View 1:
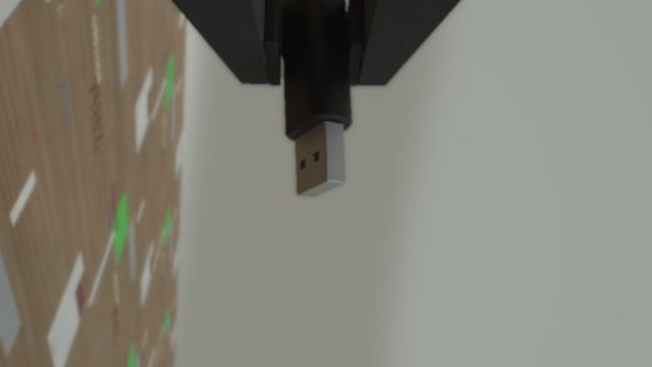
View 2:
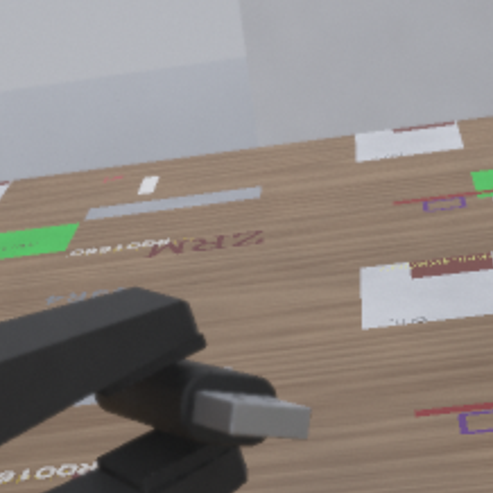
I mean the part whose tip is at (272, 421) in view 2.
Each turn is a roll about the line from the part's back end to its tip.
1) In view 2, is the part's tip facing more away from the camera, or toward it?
Toward
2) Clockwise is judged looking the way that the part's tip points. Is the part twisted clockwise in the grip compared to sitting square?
No
